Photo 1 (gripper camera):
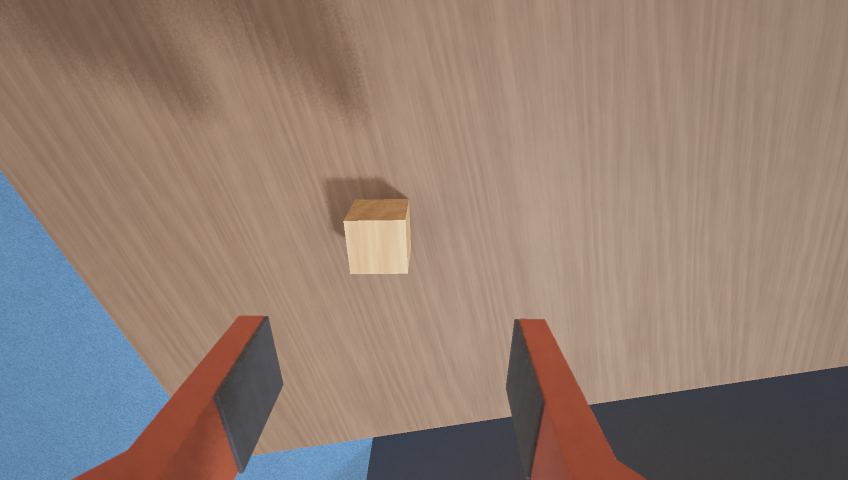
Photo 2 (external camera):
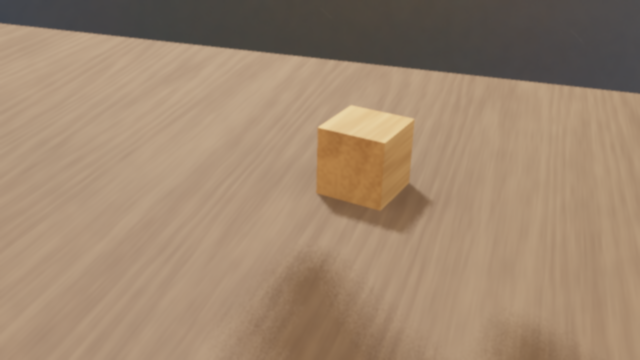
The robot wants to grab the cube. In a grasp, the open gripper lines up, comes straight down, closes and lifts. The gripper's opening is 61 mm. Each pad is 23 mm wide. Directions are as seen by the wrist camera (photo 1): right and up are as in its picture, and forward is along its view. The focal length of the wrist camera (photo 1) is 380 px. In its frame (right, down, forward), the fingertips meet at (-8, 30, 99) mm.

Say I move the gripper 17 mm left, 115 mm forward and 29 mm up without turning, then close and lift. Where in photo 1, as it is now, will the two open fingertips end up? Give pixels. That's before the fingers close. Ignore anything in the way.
(325, 241) and (433, 242)

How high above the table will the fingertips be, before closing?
6 mm

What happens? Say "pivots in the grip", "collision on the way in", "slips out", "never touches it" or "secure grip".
secure grip
